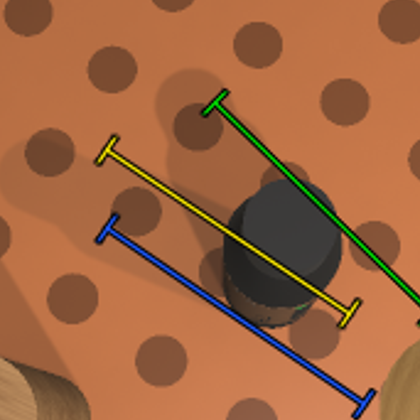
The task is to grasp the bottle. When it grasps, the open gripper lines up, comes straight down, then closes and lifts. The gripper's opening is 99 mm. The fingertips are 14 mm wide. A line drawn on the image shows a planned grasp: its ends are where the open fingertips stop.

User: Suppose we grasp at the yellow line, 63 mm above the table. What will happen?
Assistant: It's held firmly, and lifts cleanly.
